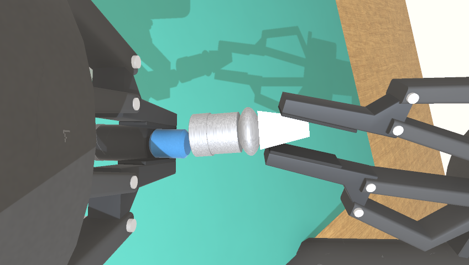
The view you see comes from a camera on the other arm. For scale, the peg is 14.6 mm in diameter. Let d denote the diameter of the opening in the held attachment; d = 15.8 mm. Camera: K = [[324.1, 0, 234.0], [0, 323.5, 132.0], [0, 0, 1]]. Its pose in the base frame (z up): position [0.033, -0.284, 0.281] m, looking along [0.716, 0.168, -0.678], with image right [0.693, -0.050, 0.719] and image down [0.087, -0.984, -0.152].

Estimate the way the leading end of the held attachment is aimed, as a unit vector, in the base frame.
[-0.56, 0.00, -0.83]
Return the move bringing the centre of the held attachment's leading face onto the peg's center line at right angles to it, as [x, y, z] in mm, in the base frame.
[2.1, -3.9, -1.8]
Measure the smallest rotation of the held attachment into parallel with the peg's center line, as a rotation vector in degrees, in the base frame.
[4, -1, -3]
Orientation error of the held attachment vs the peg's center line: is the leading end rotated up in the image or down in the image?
Down
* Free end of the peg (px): (187, 143)
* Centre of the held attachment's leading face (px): (194, 135)
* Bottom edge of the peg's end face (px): (187, 155)
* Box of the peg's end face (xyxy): [183, 132, 191, 155]
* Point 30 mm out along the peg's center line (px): (247, 144)
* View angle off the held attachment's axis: 74°
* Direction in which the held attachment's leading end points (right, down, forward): [-0.98, 0.07, 0.16]
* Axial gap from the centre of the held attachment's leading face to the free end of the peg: 4.2 mm
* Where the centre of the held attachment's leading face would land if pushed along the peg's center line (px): (186, 135)
